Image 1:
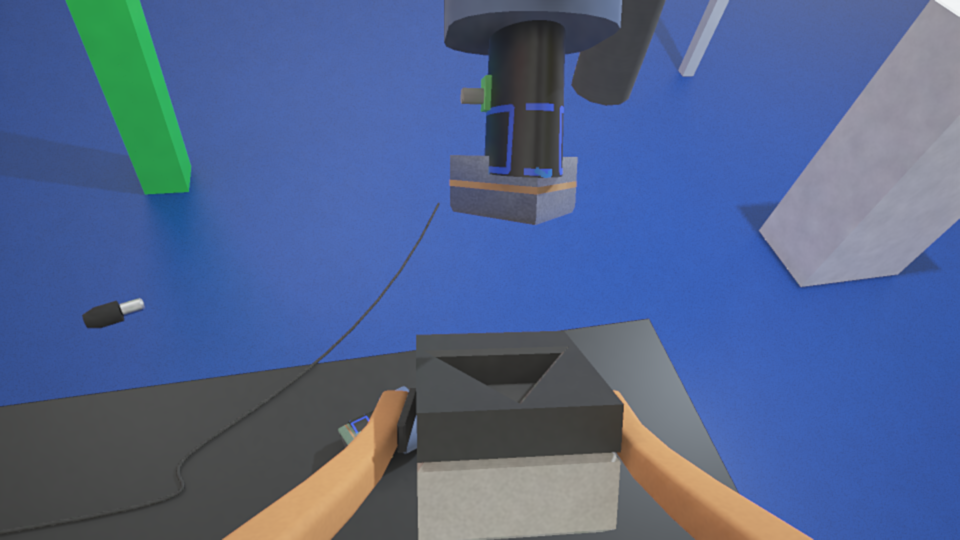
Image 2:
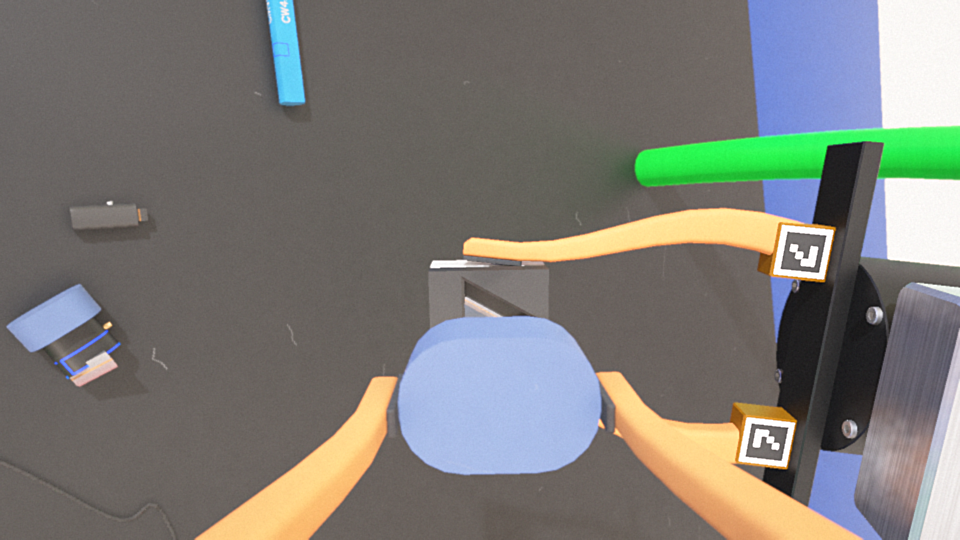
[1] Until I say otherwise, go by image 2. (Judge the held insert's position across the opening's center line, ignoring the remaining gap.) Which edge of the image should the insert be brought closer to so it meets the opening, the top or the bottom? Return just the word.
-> bottom
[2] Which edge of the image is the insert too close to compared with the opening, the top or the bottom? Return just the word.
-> top
